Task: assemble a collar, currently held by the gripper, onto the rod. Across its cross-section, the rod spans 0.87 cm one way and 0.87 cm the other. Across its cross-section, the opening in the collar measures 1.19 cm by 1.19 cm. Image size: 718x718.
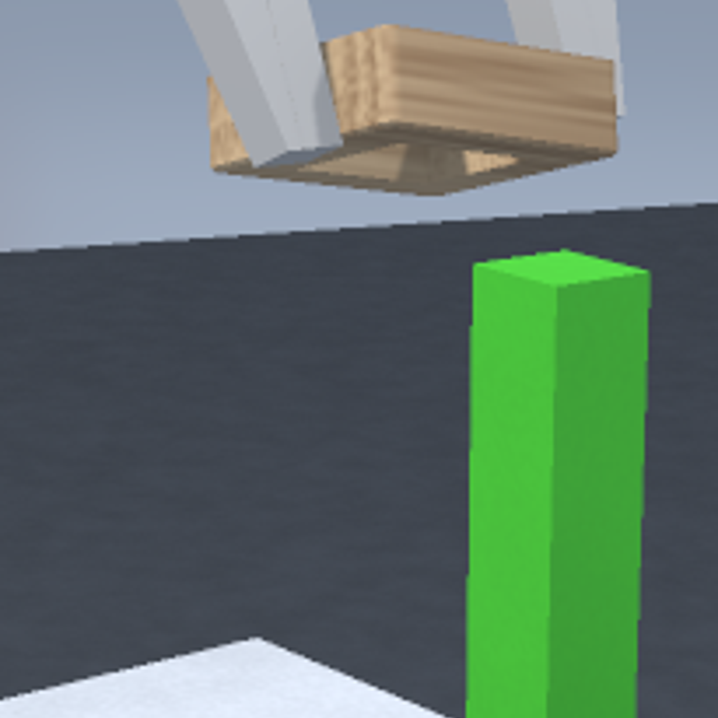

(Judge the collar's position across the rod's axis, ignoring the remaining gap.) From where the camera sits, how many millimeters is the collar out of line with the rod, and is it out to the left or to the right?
10.4 mm, to the left

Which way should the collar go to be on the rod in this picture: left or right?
right

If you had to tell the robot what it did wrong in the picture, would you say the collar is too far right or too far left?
I'd say it's too far left.

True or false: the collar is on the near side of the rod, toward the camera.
False

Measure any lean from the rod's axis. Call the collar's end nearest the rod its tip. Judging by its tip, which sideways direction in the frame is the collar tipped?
Right

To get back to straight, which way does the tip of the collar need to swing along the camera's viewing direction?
Away from the camera
